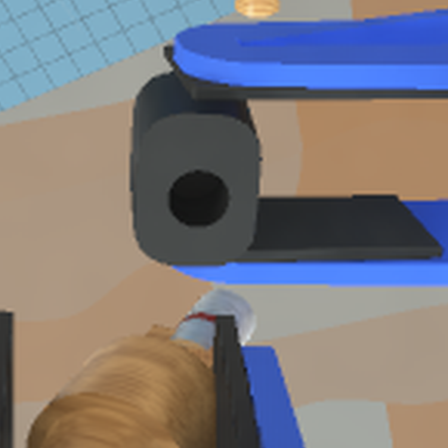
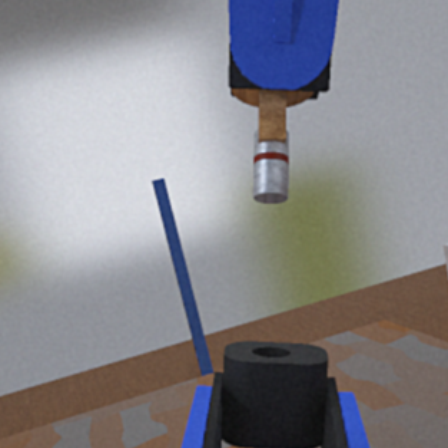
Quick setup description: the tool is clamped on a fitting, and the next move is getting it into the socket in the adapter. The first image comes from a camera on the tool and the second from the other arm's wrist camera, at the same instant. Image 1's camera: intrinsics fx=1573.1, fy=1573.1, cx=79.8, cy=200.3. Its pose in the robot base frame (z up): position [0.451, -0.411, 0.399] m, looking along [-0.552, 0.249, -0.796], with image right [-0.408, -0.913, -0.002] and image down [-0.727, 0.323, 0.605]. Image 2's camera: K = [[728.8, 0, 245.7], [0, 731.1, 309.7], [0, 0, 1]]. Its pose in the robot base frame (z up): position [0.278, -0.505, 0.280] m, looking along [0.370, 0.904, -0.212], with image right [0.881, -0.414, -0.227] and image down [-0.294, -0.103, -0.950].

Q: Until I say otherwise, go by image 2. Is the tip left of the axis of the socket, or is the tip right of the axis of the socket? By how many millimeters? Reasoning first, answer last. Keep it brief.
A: Tip at x=270, y=198, socket at x=271, y=352
Gap along the axis ≈ 30.7 mm
Pushed straight in, it lands at x=263, y=353
Its miss has a component of 7.6 px left
Scale that way ≈ 4.97 px/mm
Offset = 7.6 / 4.97 = 1.5 mm
Answer: Left, 1.5 mm

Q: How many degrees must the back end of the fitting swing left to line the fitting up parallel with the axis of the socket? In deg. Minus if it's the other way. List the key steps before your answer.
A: Tip at x=270, y=198
20 mm back along its center line: x=272, y=101
If it were straight, that would be at x=275, y=89
The difference has a component of 3.0 px left
At about 5.23 px/mm, that's 3.0 / 5.23 = 0.6 mm
Its back end leans asin(0.6 / 20) = 2° that way, so its tip points right
Answer: -2

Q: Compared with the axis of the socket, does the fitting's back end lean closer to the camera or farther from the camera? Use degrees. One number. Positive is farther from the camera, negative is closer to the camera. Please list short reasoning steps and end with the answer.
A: If it were straight, the fitting would be seen about 86° from end-on
It's seen about 109° from end-on
Its back end leans 109 - 86 = 23° farther from the camera, so its tip points closer to the camera
Answer: 23

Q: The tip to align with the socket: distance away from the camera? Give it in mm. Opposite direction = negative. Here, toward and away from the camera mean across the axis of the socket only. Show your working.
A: Image 2: tip at x=270, y=198, socket at x=271, y=352
Image 1: tip at x=225, y=316, socket at x=198, y=199
Let g be the gap along the axis, d the offset away from image 2's camera, and s the offset to the right in image 2
s ≈ -1.5 mm
In image 2 it looks 29.3 mm out along the axis: 0.96 g + 0.27 d = 29.3
In image 1 it looks 0.6 mm across the axis (right is positive): -0.97 d + 0.25 s = 0.6
Solving: g = 30.8 mm, d = -1.0 mm
Answer: 1.0
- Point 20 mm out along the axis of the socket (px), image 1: x=210, y=263
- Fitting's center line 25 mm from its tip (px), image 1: x=144, y=423
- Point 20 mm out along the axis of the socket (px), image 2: x=276, y=253
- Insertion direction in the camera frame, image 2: [-0.04, 0.98, 0.21]
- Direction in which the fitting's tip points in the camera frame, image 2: [-0.02, 0.98, -0.19]
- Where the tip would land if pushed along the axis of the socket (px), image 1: x=205, y=210

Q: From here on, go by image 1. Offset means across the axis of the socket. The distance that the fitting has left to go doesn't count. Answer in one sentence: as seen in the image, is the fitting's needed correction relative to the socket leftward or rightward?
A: Its needed correction is leftward.

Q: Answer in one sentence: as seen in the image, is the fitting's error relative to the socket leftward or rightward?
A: Its error is rightward.
